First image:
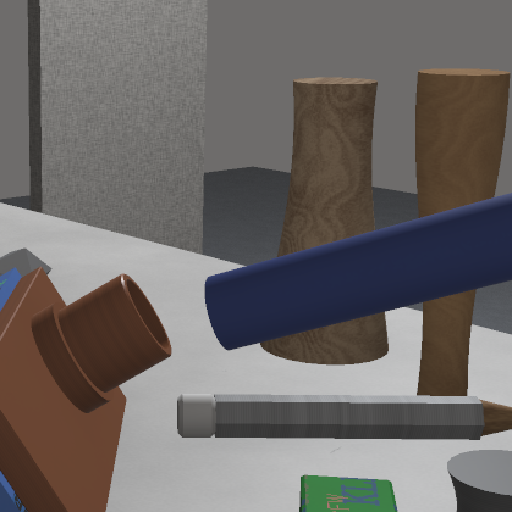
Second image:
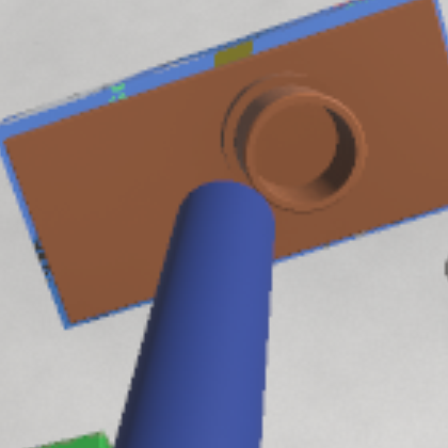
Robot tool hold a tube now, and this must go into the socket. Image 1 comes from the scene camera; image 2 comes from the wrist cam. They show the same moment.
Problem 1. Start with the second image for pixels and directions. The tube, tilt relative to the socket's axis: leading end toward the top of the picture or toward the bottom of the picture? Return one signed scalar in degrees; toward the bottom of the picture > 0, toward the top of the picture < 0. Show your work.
Leading end at (225, 225)
30 mm back along its center line: (206, 335)
If it were straight, that would be at (247, 280)
The difference has a component of 59.1 px toward the bottom of the picture
At about 7.54 px/mm, that's 59.1 / 7.54 = 7.8 mm
Its tail end leans asin(7.8 / 30) = 15° that way, so its leading end points toward the top of the picture
Answer: -15

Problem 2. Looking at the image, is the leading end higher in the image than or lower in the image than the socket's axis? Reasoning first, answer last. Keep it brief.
Leading end at (225, 225), socket at (304, 154)
Gap along the axis ≈ 15.8 mm
Pushed straight in, it lands at (216, 204)
Its miss has a component of 50.8 px toward the bottom of the picture
Scale that way ≈ 5.68 px/mm
Offset = 50.8 / 5.68 = 8.9 mm
Answer: Lower

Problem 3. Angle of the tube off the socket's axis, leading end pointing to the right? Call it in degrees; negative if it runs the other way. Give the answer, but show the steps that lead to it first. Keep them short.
Leading end at (225, 225)
30 mm back along its center line: (206, 335)
If it were straight, that would be at (247, 280)
The difference has a component of 37.8 px to the left
At about 7.93 px/mm, that's 37.8 / 7.93 = 4.8 mm
Its tail end leans asin(4.8 / 30) = 9° that way, so its leading end points to the right
Answer: 9
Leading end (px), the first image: (219, 313)
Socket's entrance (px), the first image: (147, 314)
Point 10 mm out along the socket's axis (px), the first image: (187, 291)
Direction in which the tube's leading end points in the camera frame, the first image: [-0.88, 0.26, 0.40]
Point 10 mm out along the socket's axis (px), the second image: (316, 163)
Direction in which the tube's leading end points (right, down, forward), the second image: [0.19, -0.45, 0.87]
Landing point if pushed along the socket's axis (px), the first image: (153, 350)
